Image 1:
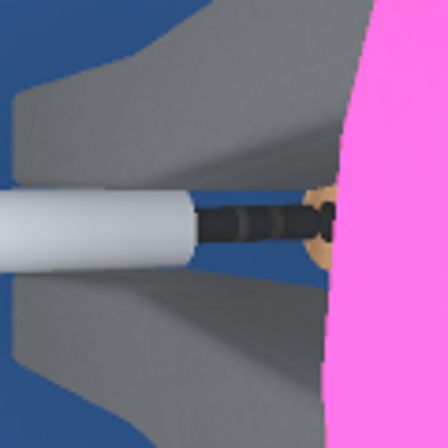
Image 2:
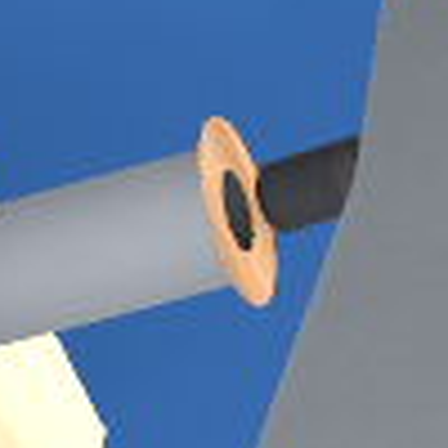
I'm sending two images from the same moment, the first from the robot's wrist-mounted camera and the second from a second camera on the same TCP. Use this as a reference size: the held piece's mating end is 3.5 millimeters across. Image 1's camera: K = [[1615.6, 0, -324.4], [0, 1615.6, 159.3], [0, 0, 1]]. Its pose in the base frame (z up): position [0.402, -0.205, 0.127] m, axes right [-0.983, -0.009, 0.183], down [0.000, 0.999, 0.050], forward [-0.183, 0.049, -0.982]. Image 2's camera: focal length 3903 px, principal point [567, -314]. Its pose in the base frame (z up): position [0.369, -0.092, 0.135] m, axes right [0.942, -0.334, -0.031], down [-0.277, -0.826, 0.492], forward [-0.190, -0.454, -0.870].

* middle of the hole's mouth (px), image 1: [328, 221]
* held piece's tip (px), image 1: [314, 221]
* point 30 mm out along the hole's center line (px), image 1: [35, 223]
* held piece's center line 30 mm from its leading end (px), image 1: [16, 231]
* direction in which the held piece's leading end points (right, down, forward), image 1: [0.99, -0.02, 0.15]
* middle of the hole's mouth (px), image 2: [237, 210]
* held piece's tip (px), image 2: [264, 202]
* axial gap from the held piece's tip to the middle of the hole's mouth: 0.0014 m
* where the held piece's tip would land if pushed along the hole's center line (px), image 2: [237, 209]
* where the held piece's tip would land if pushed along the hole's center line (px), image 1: [328, 221]

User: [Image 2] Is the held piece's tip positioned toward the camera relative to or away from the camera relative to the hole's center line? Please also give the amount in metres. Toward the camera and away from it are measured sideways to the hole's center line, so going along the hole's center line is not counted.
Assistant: away, 0.0001 m

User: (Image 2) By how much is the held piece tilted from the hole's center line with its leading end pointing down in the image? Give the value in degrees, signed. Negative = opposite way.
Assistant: 2.3

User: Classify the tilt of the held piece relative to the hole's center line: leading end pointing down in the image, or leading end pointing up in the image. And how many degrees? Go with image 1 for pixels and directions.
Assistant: up, 1.3°
